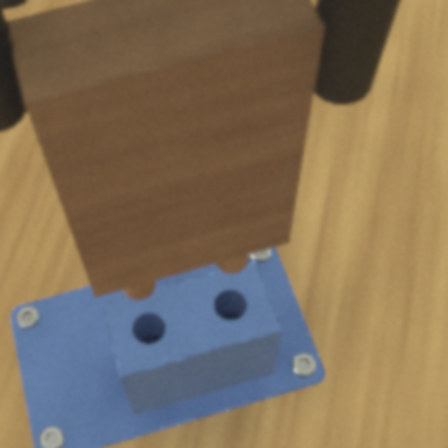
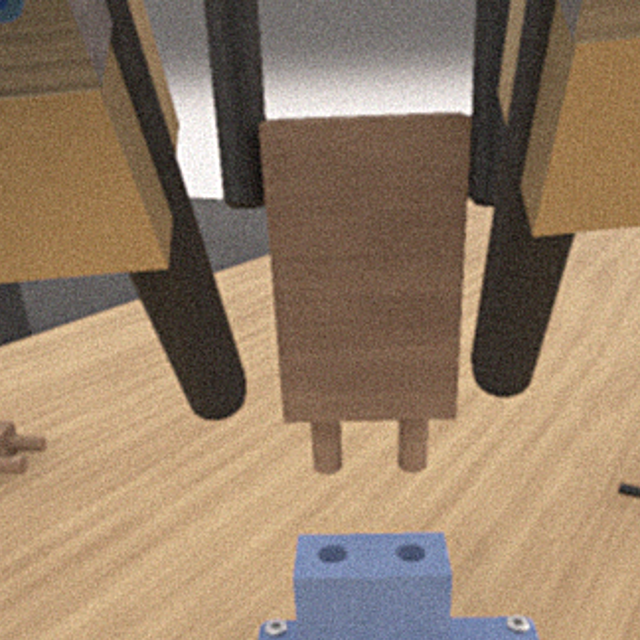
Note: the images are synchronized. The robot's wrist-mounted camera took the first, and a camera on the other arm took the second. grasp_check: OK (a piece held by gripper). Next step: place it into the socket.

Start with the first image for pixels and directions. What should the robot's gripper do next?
It's lined up and straight, so slide it straight in.
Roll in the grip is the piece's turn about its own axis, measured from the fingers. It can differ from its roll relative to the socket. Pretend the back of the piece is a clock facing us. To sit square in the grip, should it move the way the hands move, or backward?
It should move the way the hands move, 12°.
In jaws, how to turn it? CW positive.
+12°
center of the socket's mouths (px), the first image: (189, 316)
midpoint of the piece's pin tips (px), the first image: (185, 272)
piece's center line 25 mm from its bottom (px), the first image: (180, 216)
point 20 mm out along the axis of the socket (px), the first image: (186, 283)
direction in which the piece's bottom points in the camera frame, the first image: [0.08, 0.51, 0.85]
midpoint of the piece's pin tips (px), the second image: (370, 467)
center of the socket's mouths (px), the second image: (371, 553)
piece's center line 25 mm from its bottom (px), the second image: (368, 372)
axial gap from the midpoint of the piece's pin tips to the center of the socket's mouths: 25.9 mm
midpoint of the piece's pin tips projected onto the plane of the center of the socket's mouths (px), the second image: (371, 553)
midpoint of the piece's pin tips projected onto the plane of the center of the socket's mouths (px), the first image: (189, 316)
